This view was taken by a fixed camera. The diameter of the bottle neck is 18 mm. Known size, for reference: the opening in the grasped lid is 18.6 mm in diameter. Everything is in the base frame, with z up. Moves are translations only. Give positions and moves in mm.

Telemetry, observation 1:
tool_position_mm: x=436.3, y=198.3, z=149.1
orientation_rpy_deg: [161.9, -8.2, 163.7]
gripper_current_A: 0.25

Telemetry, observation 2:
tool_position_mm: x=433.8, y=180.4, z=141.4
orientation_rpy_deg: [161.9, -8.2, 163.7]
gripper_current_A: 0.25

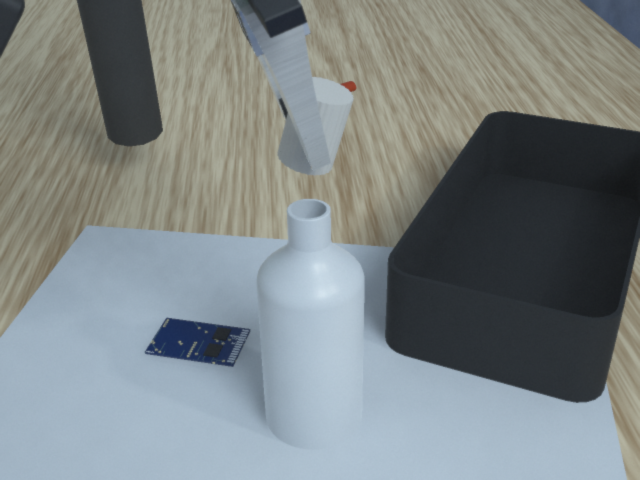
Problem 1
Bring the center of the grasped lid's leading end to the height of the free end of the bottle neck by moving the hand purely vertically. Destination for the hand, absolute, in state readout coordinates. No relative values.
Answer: x=433.8, y=180.4, z=122.0
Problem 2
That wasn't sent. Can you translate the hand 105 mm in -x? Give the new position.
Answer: x=328.8, y=180.4, z=141.4
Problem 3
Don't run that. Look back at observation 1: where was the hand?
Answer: x=436.3, y=198.3, z=149.1
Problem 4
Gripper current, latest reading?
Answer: 0.25 A
